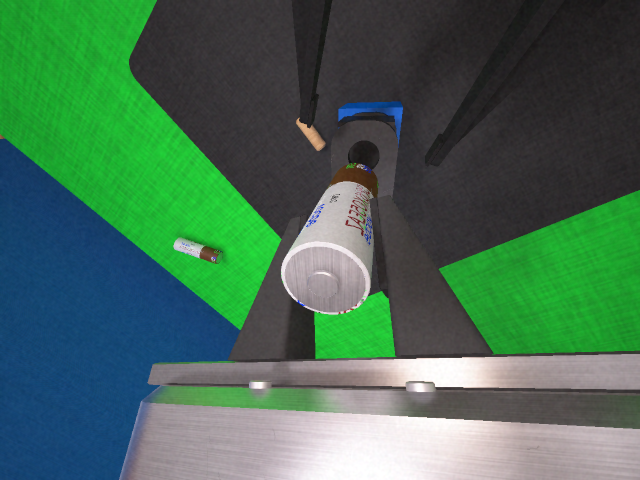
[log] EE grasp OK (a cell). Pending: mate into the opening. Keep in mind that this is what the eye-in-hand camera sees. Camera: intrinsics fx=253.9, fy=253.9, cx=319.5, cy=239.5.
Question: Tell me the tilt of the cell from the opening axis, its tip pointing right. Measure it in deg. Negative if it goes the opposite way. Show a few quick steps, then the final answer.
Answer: Tip at (355, 186)
50 mm back along its center line: (337, 239)
If it were straight, that would be at (336, 245)
The difference has a component of 0.9 px right
At about 3.34 px/mm, that's 0.9 / 3.34 = 0.3 mm
Its rear end leans asin(0.3 / 50) = 0° that way
So: 0
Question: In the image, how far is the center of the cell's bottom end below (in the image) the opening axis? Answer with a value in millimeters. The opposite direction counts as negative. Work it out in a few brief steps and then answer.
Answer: Tip at (355, 186), opening at (363, 156)
Gap along the axis ≈ 66.9 mm
Pushed straight in, it lands at (365, 151)
Its miss has a component of 5.9 px up in the image
Scale that way ≈ 1.51 px/mm
Offset = 5.9 / 1.51 = 3.9 mm
So: -3.9
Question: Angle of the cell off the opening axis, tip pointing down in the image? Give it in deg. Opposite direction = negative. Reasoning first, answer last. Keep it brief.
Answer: Tip at (355, 186)
50 mm back along its center line: (337, 239)
If it were straight, that would be at (336, 245)
The difference has a component of 5.9 px up in the image
At about 2.81 px/mm, that's 5.9 / 2.81 = 2.1 mm
Its rear end leans asin(2.1 / 50) = 2° that way, so its tip points down in the image
So: 2
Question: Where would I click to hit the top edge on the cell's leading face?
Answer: (356, 162)
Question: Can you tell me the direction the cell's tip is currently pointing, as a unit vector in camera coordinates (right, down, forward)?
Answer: [0.22, -0.49, 0.84]
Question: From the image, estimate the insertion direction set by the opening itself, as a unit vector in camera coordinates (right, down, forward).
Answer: [0.22, -0.53, 0.82]
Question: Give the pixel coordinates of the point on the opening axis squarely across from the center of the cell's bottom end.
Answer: (351, 193)
